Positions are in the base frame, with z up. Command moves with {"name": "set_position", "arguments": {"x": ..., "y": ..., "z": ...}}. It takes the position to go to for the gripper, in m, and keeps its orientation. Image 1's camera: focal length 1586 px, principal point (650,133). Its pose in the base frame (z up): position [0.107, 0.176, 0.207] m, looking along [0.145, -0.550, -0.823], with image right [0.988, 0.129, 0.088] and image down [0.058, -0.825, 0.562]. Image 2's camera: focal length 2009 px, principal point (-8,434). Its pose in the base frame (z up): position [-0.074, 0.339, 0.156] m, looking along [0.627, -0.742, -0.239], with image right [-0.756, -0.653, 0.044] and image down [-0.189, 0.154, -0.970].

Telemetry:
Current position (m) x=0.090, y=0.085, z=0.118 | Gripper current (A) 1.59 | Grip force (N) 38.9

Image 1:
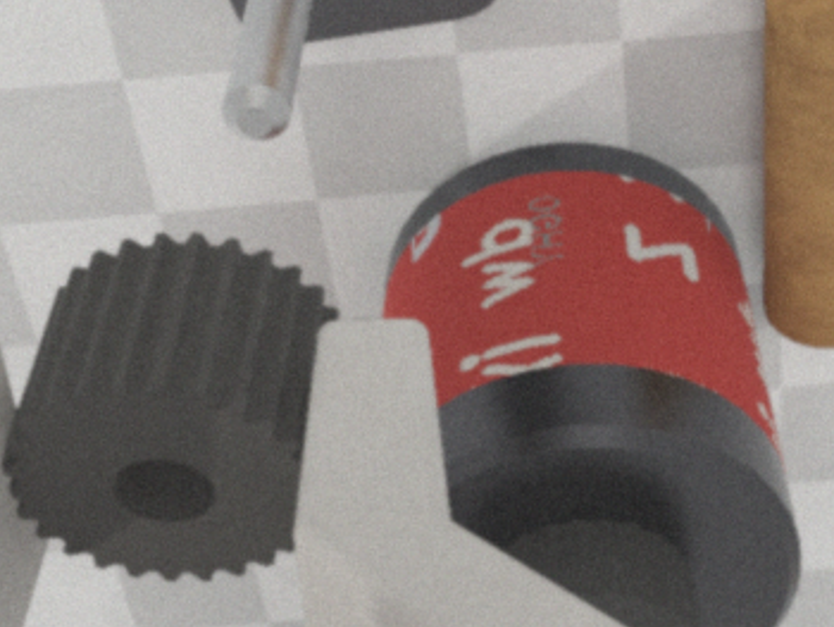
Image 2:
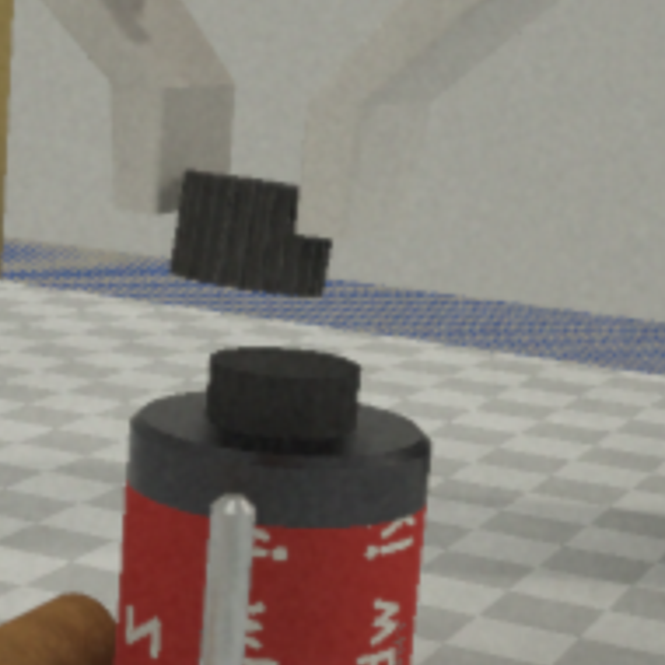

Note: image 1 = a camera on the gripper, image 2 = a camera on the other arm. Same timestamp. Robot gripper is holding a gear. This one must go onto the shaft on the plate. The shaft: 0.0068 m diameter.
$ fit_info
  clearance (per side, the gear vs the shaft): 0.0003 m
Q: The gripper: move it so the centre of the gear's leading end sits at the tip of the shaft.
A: {"name": "set_position", "arguments": {"x": 0.090, "y": 0.083, "z": 0.084}}
